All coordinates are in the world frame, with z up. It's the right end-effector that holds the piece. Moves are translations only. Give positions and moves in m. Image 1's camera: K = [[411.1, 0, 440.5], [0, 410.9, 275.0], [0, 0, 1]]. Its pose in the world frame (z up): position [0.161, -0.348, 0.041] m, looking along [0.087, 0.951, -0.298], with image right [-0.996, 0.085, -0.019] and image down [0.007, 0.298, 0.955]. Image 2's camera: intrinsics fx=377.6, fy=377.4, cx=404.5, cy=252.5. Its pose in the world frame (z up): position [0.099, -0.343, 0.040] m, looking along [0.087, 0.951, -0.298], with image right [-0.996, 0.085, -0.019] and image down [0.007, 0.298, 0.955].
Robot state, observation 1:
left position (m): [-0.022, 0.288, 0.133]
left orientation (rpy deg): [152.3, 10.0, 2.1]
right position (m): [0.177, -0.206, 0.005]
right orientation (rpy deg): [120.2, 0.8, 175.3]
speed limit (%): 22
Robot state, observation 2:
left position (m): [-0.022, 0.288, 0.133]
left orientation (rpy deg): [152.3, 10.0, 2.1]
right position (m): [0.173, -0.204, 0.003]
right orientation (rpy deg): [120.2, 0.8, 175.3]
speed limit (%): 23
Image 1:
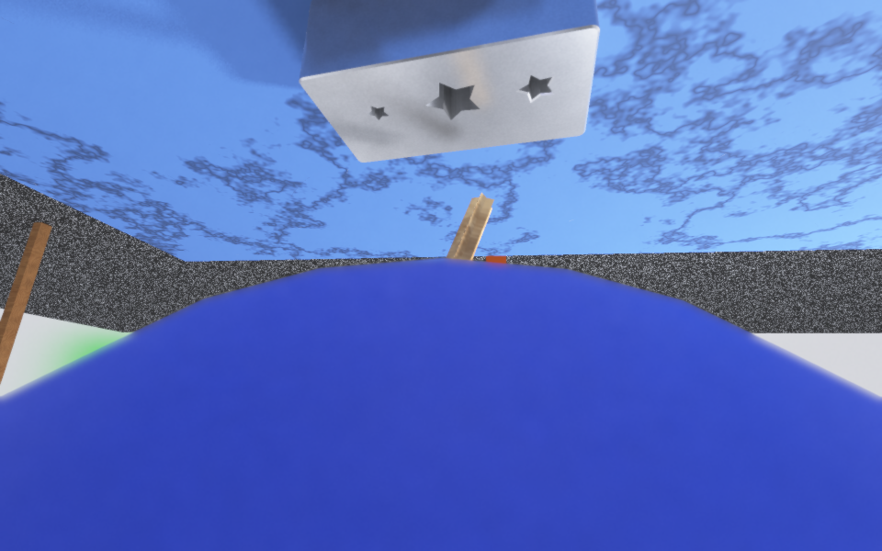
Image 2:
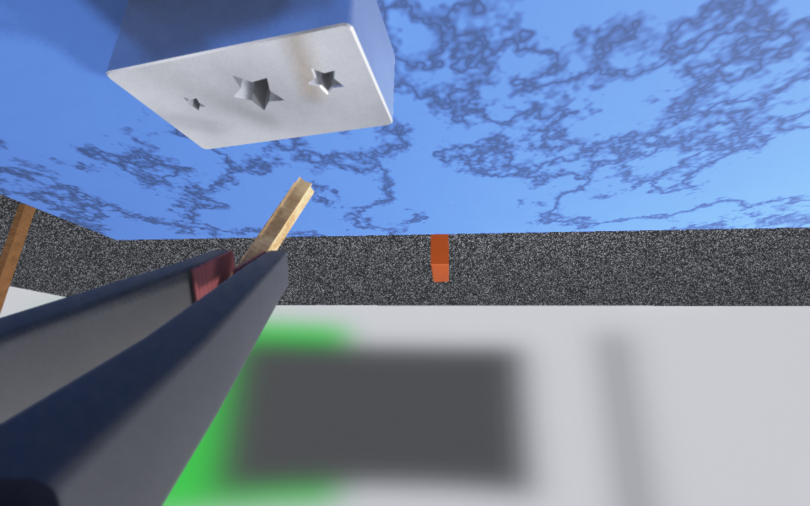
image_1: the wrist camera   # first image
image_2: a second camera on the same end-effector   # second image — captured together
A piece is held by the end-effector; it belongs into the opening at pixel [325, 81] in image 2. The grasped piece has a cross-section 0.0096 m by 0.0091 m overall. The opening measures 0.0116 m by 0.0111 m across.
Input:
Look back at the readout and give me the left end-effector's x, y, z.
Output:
[-0.022, 0.288, 0.133]

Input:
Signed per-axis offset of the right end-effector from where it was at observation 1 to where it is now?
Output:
[-0.004, 0.002, -0.002]

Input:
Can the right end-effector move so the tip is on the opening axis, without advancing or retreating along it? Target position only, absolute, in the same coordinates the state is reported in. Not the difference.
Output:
[0.155, -0.239, 0.003]

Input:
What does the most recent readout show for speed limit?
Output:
23%
